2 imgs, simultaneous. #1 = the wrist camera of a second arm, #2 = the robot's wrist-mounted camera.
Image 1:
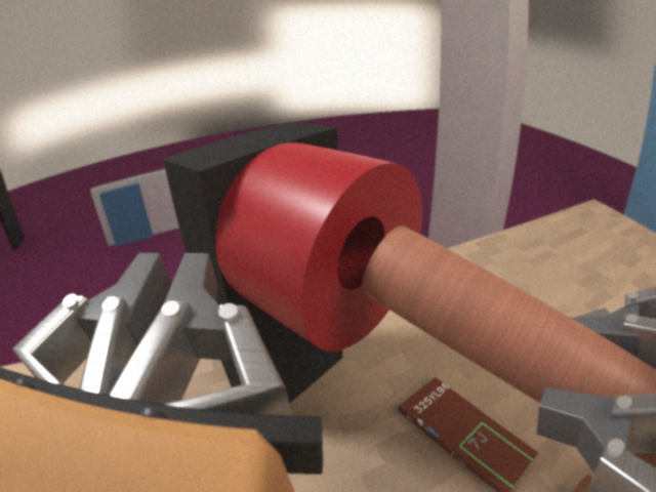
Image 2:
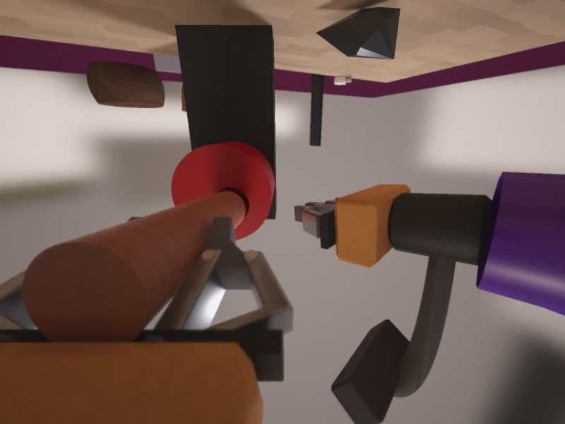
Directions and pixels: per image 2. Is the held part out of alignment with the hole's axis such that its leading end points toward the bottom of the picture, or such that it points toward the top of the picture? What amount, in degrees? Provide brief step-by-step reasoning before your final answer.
Leading end at (227, 209)
50 mm back along its center line: (204, 224)
If it were straight, that would be at (206, 237)
The difference has a component of 12.5 px toward the top of the picture
At about 1.6 px/mm, that's 12.5 / 1.6 = 7.8 mm
Its tail end leans asin(7.8 / 50) = 9° that way, so its leading end points toward the bottom of the picture
Final answer: down, 9°
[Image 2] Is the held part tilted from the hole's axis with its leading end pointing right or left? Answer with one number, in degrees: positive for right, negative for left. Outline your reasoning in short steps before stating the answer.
Leading end at (227, 209)
50 mm back along its center line: (204, 224)
If it were straight, that would be at (206, 237)
The difference has a component of 0.7 px left
At about 1.74 px/mm, that's 0.7 / 1.74 = 0.4 mm
Its tail end leans asin(0.4 / 50) = 0° that way
Final answer: 0
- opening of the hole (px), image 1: (363, 253)
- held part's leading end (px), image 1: (386, 261)
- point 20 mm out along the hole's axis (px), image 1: (407, 272)
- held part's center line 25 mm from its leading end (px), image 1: (444, 294)
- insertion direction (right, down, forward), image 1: [-0.74, -0.32, 0.59]
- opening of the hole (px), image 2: (231, 204)
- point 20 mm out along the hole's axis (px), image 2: (225, 213)
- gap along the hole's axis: 10.4 mm
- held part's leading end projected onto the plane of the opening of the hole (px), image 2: (230, 205)
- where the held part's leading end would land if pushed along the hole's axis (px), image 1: (364, 252)
